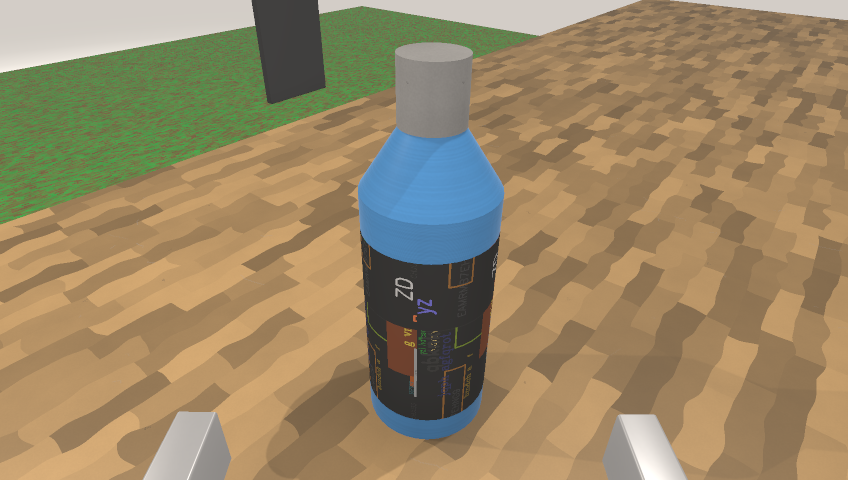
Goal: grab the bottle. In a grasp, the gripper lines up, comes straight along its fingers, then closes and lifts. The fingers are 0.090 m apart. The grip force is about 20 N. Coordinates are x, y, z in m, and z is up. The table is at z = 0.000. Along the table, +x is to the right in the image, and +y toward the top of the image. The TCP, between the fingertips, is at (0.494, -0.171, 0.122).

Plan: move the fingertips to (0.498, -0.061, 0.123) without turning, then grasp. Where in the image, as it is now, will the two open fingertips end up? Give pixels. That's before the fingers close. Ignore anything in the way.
(322, 200) and (541, 202)

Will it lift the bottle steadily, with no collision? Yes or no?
Yes

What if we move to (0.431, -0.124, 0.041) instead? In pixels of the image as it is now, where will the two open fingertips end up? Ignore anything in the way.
(144, 458) and (372, 459)

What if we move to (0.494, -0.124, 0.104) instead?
(281, 345) and (555, 347)

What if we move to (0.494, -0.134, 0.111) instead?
(271, 351) and (565, 354)

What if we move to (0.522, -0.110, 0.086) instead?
(373, 353) and (615, 355)

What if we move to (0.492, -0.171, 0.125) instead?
(214, 428) and (604, 431)
